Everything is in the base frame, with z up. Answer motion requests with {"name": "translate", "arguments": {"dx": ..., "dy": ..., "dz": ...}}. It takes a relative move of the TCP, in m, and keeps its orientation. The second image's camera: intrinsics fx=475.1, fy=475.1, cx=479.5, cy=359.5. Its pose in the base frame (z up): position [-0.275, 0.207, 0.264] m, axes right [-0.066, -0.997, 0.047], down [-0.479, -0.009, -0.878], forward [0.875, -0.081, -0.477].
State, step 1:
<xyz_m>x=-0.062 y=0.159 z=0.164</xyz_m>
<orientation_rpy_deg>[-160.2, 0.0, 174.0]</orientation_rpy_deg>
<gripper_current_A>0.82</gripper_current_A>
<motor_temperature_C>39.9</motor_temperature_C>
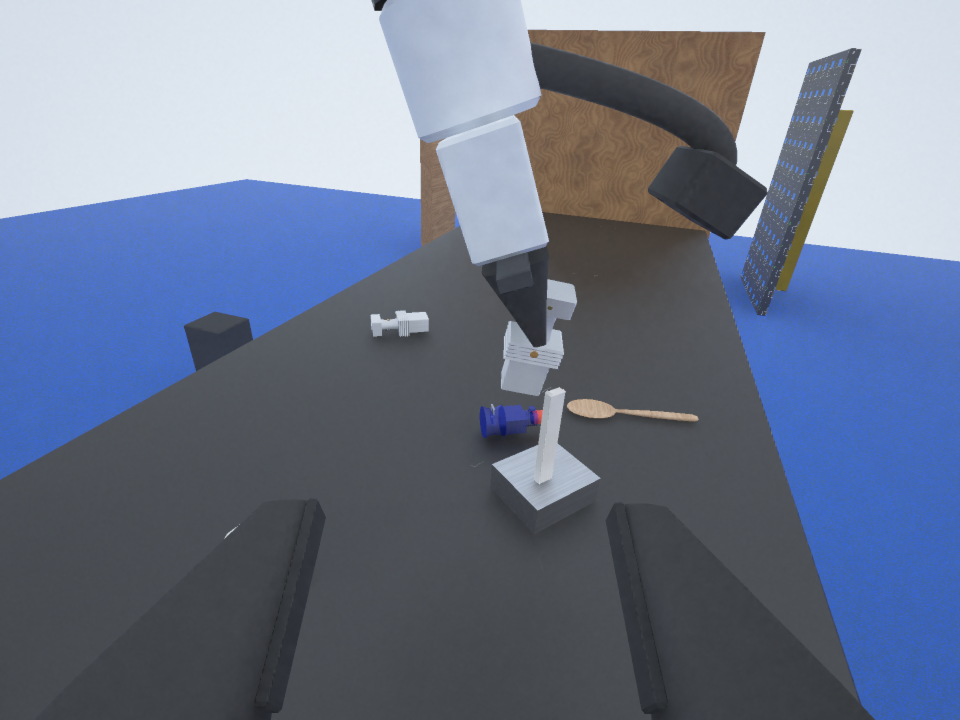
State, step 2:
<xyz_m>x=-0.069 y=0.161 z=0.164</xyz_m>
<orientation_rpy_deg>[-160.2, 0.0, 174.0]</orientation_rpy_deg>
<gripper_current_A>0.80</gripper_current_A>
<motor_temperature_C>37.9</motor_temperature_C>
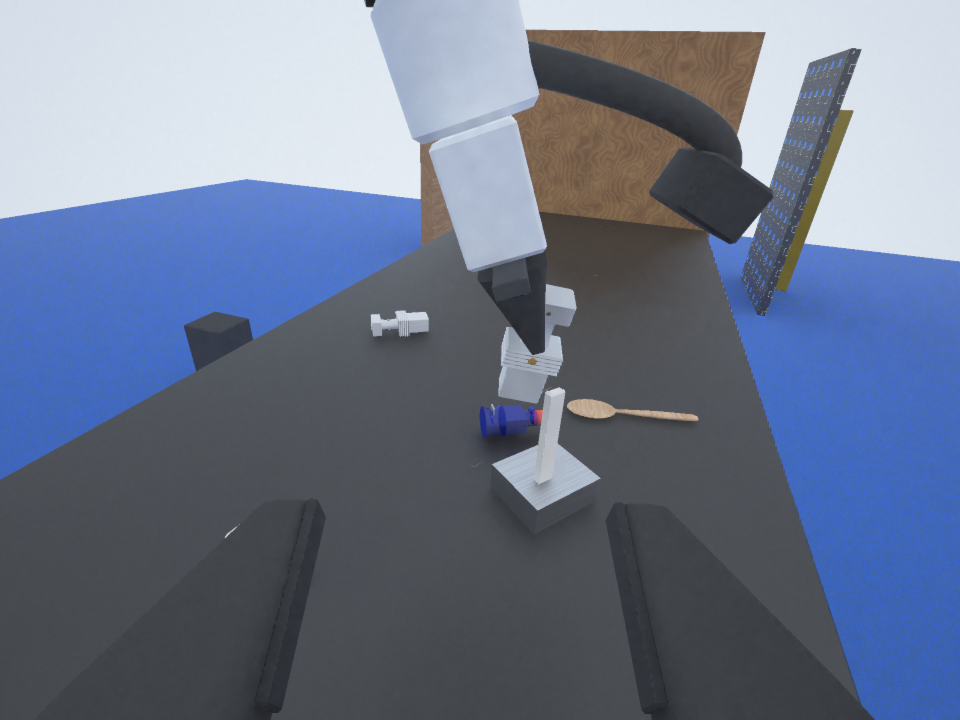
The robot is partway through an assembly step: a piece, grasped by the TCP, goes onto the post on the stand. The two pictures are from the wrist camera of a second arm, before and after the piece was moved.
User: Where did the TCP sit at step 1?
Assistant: x=-0.062 y=0.159 z=0.164

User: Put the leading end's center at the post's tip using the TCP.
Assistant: {"name": "translate", "arguments": {"dx": 0.012, "dy": -0.024, "dz": -0.007}}

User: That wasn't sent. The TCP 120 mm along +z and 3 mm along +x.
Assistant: {"name": "translate", "arguments": {"dx": 0.003, "dy": 0.000, "dz": 0.120}}
